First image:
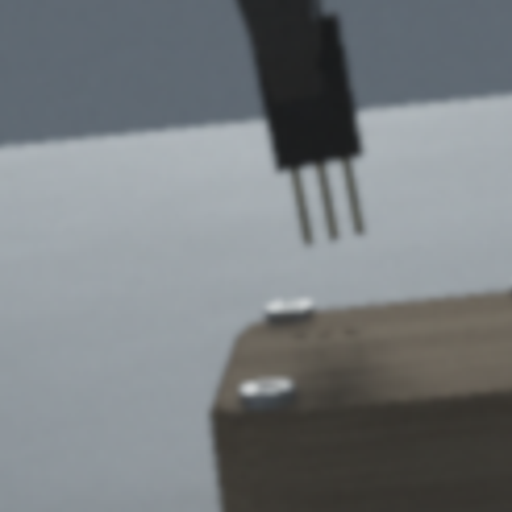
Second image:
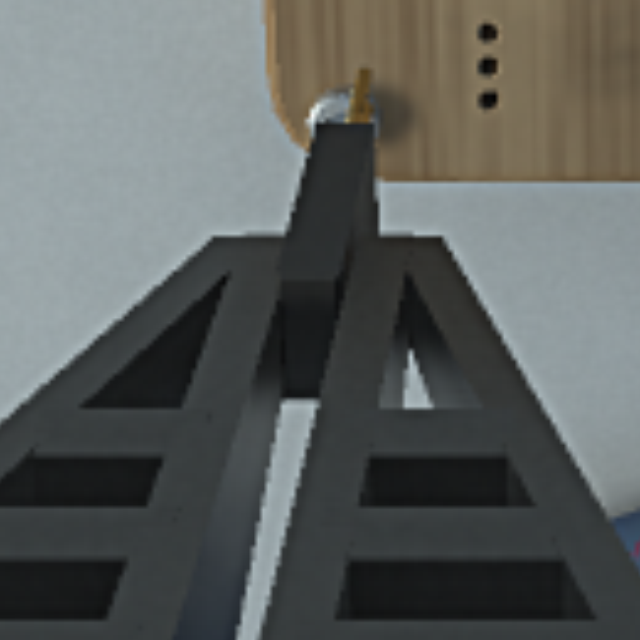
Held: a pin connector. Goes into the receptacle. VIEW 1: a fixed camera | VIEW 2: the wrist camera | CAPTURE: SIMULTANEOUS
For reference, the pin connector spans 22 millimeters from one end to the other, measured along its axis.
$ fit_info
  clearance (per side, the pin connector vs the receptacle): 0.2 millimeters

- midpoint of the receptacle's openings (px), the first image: (325, 334)
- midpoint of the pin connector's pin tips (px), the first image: (334, 239)
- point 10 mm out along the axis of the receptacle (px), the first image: (313, 232)
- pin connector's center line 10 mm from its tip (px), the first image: (315, 139)
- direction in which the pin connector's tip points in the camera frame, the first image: [0.19, 0.97, 0.18]
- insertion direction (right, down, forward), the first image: [0.12, 0.97, 0.20]
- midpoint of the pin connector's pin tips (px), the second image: (366, 108)
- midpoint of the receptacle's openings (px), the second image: (489, 67)
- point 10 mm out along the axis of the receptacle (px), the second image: (478, 146)
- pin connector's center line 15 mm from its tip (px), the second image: (330, 260)
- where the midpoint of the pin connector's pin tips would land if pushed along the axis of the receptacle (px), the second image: (380, 47)
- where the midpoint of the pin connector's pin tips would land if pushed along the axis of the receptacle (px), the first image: (343, 319)
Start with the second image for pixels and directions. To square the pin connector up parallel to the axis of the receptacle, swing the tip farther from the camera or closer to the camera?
farther
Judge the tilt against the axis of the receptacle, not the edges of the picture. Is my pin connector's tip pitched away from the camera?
No.
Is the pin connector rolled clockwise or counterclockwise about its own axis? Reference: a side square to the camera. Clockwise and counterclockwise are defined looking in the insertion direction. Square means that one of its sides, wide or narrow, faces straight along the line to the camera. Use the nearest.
counterclockwise
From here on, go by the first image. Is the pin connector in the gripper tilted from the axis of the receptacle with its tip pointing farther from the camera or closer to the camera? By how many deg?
1° closer
